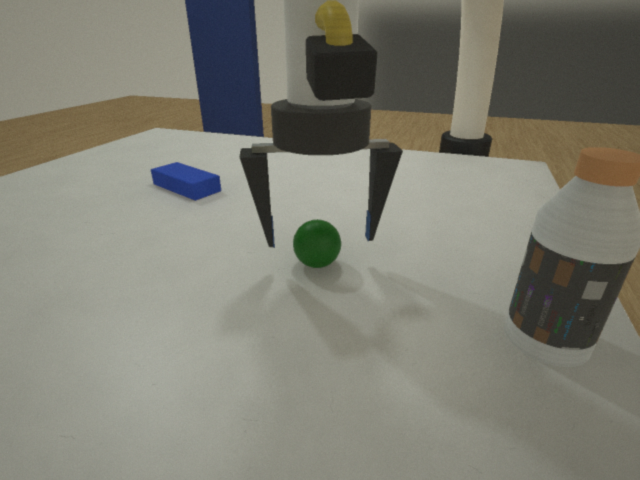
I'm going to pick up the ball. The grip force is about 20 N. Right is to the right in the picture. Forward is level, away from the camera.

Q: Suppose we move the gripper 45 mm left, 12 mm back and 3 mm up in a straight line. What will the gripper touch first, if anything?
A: The ball
